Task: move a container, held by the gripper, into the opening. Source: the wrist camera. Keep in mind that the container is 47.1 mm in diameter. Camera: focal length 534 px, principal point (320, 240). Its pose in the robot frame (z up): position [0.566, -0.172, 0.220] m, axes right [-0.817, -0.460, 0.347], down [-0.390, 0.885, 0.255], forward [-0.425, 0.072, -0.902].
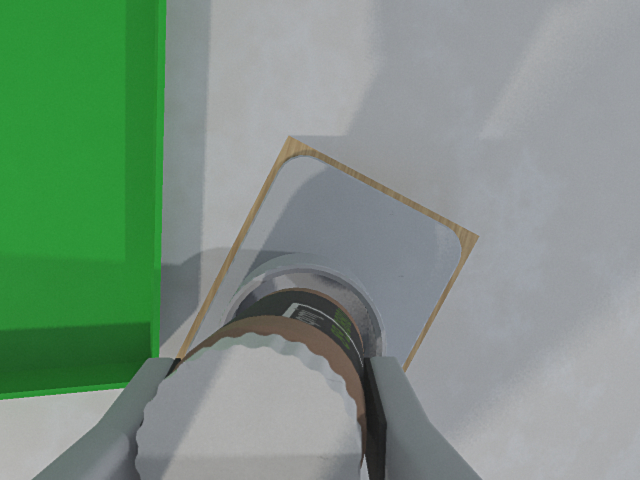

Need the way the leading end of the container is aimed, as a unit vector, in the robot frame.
[-0.47, 0.02, -0.88]
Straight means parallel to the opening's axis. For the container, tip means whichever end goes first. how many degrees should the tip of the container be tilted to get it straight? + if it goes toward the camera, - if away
+4°
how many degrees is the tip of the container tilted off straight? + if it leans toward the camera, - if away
-4°
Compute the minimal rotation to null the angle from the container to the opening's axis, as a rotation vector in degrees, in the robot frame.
[-1, -7, 0]
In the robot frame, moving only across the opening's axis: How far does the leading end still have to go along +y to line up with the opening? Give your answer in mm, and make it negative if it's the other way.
0
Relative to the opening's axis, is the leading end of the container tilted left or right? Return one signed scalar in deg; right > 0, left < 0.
+6
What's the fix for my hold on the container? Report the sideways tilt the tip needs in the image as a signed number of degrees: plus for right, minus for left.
-6°
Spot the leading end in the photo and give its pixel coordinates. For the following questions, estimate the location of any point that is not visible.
(298, 351)
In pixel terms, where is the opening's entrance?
(301, 348)
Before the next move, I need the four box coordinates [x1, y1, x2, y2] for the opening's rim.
[225, 273, 376, 421]
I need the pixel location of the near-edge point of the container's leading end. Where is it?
(300, 292)
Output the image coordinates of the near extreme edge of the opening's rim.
(303, 273)
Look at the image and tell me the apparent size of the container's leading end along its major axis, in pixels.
119
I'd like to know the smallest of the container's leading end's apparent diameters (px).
116
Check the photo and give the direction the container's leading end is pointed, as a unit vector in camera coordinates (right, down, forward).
[0.07, -0.02, 1.00]
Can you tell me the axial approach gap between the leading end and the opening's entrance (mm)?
7
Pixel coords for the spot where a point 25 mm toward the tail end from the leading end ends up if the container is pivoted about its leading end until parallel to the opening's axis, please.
(297, 376)
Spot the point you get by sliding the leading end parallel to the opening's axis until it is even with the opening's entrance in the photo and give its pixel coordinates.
(298, 346)
